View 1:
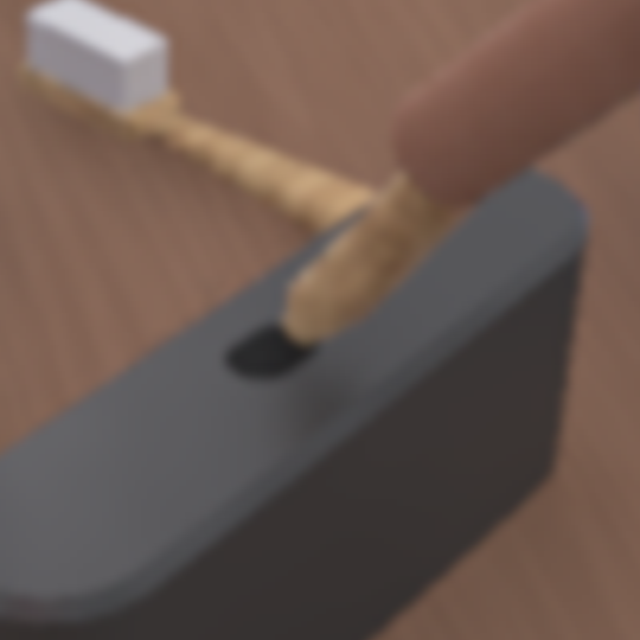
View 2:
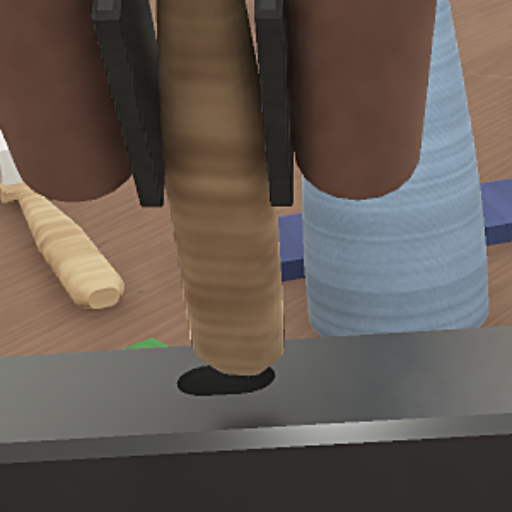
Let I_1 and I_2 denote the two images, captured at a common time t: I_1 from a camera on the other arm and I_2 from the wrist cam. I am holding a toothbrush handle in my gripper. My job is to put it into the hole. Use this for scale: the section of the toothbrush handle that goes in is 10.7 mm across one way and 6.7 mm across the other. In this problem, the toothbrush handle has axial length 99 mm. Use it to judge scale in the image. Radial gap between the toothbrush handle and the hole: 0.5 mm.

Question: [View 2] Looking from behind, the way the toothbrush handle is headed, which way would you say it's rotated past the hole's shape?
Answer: Clockwise.

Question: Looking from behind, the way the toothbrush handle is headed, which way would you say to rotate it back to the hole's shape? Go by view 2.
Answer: Counterclockwise.

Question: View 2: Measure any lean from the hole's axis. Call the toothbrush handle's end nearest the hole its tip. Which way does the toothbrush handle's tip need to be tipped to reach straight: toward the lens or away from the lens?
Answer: Toward the lens, by 33°.

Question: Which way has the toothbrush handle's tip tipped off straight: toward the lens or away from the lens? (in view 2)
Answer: Away from the lens, by 33°.

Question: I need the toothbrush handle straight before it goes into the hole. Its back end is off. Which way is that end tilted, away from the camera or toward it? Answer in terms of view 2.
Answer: Toward the camera.

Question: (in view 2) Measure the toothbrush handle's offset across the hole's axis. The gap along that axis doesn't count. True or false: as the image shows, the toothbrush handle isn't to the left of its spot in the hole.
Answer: True

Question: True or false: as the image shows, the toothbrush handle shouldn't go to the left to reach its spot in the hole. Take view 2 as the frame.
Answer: False

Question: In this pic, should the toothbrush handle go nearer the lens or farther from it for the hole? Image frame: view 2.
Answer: Farther

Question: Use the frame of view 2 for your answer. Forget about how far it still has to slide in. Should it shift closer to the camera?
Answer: No

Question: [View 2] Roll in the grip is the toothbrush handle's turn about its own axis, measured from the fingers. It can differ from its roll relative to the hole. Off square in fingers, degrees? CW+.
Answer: +6°

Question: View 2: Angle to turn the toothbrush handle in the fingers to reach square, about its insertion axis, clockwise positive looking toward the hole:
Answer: -6°
